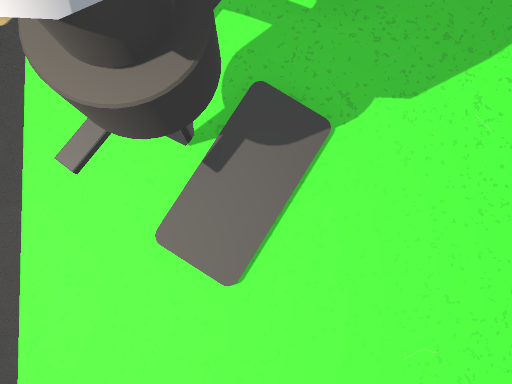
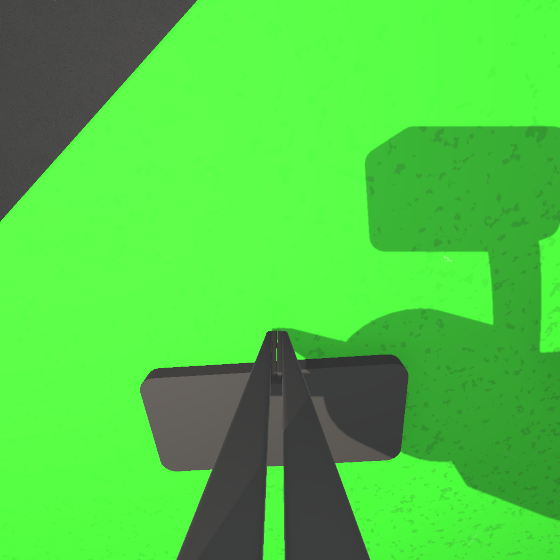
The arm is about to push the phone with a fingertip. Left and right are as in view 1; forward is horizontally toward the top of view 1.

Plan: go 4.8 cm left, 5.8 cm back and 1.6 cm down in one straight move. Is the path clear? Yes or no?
No
